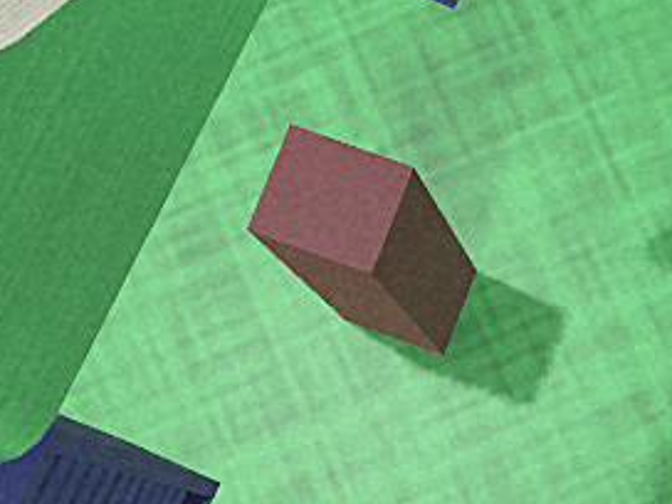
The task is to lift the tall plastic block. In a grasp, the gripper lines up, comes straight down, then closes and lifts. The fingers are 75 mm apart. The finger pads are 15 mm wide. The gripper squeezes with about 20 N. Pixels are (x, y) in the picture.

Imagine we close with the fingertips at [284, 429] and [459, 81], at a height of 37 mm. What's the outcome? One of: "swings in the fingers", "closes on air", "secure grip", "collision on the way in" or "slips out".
secure grip
